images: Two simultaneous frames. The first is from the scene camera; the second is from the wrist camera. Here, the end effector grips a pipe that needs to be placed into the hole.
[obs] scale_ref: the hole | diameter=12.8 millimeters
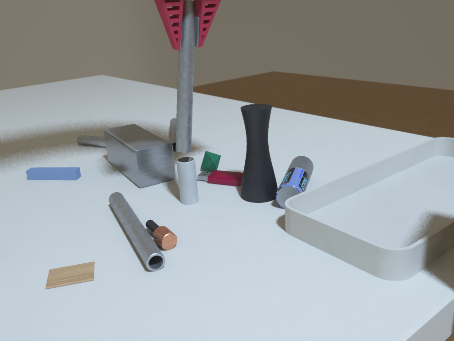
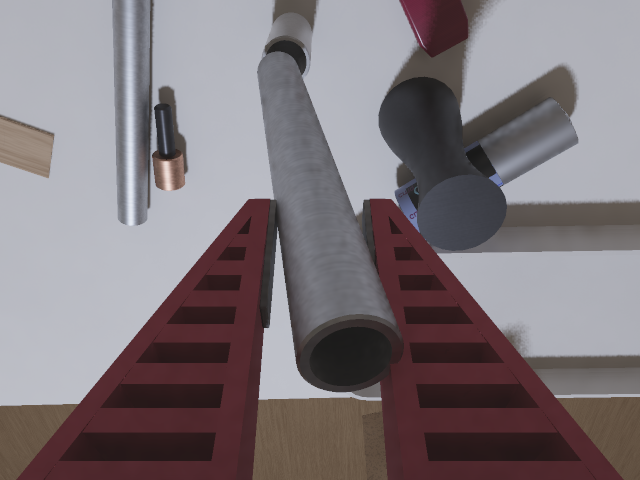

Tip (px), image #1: (183, 150)
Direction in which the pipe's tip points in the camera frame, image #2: [-0.14, -0.55, 0.82]
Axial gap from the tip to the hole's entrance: 8.2 mm

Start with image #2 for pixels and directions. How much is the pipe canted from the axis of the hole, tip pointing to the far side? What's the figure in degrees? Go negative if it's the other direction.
2

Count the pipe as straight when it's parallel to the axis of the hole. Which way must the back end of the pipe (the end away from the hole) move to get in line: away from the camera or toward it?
Away from the camera

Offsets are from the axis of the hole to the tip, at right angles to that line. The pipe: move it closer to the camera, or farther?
Closer

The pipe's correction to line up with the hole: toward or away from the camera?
Toward
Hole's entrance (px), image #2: (285, 61)
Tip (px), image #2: (278, 73)
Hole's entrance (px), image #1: (185, 159)
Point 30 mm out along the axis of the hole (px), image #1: (182, 123)
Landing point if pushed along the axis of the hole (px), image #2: (280, 65)
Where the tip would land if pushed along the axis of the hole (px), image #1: (184, 160)
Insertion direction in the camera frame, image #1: [0.06, 0.93, 0.35]
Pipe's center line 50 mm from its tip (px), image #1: (185, 87)
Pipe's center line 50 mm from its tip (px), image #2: (295, 138)

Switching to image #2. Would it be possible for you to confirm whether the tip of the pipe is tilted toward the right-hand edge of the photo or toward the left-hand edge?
It is tilted toward the left-hand edge.

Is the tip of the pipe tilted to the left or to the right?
The tip is tilted to the left.
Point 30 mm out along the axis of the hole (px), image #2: (279, 93)
